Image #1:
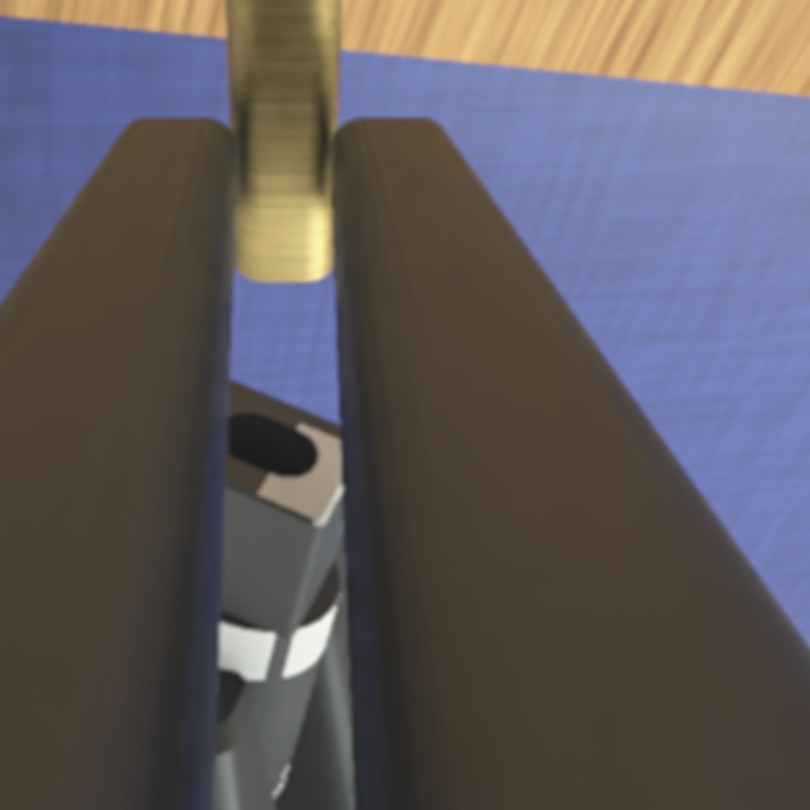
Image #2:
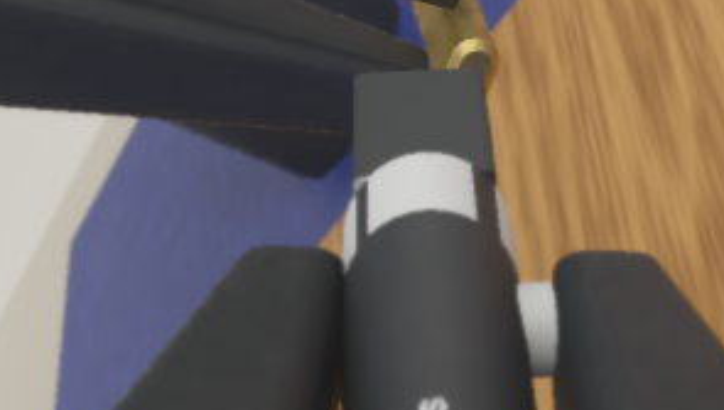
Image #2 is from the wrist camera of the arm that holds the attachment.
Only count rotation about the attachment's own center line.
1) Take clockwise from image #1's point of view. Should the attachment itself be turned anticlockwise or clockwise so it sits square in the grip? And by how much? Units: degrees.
2° anticlockwise
